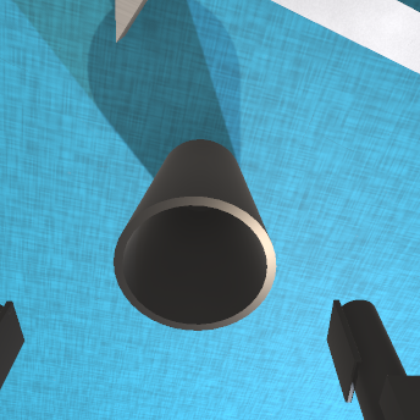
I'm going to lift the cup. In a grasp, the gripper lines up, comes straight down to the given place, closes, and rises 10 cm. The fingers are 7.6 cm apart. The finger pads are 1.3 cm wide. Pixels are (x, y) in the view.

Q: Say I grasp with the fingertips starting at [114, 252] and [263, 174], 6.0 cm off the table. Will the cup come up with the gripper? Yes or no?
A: Yes
